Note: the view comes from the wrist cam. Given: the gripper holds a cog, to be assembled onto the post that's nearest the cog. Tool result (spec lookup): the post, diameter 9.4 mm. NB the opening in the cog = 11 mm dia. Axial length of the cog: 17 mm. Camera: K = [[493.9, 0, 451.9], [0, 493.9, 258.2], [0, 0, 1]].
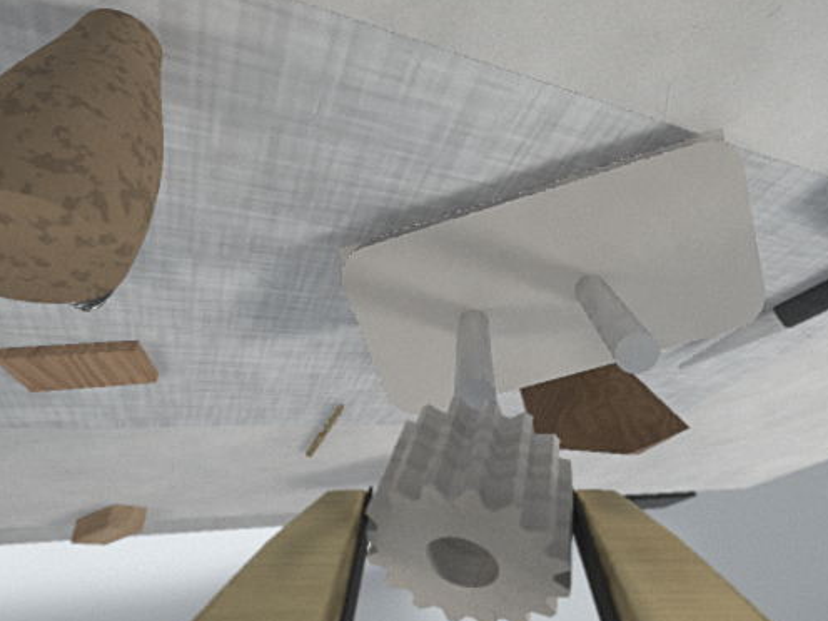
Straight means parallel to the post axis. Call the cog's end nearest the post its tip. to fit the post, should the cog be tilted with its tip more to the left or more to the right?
left
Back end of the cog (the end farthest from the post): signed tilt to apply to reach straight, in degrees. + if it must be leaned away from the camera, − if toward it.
-10°
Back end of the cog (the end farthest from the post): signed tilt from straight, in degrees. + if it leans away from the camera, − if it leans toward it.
10°
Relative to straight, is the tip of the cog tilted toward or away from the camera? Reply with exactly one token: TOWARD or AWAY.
TOWARD
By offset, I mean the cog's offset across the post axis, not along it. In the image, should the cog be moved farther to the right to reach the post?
No
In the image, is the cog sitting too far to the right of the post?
Yes
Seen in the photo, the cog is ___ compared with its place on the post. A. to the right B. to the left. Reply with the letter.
A
